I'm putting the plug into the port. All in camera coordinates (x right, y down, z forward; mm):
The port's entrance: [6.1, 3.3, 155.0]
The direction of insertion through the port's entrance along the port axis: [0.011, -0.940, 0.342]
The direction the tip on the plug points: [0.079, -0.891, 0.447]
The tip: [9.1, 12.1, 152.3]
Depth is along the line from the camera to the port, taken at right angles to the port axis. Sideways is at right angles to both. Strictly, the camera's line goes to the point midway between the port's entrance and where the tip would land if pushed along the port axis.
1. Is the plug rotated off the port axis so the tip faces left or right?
right

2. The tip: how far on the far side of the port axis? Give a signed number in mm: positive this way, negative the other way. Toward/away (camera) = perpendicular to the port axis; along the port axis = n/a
0.6

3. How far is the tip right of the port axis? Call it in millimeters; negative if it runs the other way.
3.1

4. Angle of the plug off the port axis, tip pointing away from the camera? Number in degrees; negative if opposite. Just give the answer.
6.8
